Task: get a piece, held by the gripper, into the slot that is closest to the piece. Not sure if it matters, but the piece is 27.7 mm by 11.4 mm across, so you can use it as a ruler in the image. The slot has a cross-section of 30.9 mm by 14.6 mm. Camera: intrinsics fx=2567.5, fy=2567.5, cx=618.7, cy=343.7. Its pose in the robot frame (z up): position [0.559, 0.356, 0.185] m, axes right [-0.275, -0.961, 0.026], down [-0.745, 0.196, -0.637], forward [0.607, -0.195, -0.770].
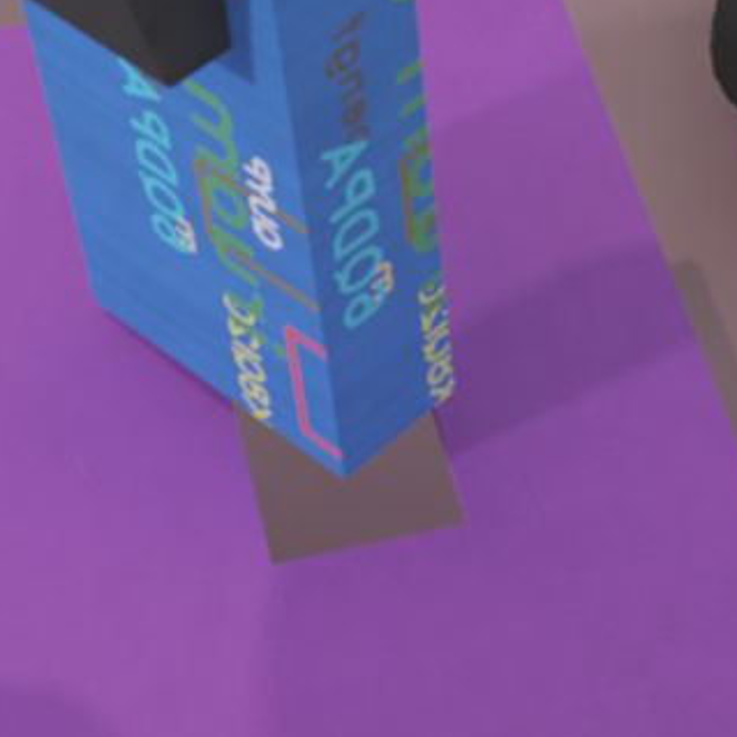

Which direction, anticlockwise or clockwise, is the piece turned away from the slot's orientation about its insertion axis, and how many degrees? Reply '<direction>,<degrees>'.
anticlockwise,32
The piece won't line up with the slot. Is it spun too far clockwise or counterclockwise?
It's spun 32° too far counterclockwise.
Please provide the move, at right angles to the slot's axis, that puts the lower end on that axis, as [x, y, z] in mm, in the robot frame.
[-3.1, -3.5, 0.0]
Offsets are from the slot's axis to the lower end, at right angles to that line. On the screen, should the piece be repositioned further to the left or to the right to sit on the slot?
It should be repositioned further to the right.
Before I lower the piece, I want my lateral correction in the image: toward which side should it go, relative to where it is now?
The right.
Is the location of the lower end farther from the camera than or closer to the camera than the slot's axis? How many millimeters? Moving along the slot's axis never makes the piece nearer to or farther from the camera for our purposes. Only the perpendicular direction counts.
2.7 mm farther
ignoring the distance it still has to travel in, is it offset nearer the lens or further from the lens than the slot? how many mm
further from the lens, 2.7 mm
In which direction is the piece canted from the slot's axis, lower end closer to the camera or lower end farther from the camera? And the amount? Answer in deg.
4° closer
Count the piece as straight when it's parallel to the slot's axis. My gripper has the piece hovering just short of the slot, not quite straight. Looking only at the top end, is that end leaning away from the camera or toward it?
Away from the camera.
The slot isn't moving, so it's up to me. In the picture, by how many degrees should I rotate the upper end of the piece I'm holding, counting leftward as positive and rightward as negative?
-2°
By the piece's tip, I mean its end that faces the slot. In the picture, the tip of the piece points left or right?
right
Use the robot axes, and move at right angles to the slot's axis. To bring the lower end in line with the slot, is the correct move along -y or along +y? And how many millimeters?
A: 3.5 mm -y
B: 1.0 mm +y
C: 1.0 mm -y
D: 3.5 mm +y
A
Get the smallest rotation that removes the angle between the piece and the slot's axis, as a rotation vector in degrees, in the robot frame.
[2, -4, 0]
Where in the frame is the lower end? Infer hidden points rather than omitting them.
[272, 352]
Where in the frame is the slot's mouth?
[327, 383]
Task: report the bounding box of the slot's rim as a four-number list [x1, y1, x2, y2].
[196, 220, 469, 565]
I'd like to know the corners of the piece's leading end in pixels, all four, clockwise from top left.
[111, 307], [204, 239], [439, 398], [345, 474]
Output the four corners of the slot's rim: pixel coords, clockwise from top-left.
[196, 254], [377, 220], [469, 522], [271, 565]
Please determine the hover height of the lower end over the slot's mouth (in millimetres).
1.1
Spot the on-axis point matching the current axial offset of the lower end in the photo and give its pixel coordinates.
[326, 373]
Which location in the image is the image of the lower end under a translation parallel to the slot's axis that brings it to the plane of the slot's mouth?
[273, 361]
